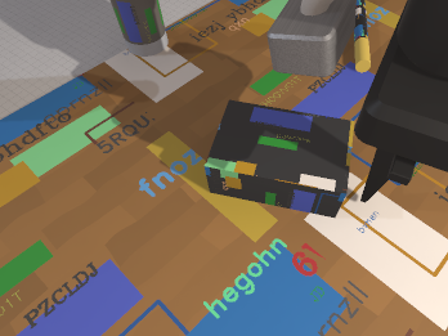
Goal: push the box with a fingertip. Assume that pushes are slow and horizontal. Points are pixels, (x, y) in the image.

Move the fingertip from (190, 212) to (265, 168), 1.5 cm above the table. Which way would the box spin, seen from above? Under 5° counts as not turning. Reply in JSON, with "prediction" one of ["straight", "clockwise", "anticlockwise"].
{"prediction": "clockwise"}
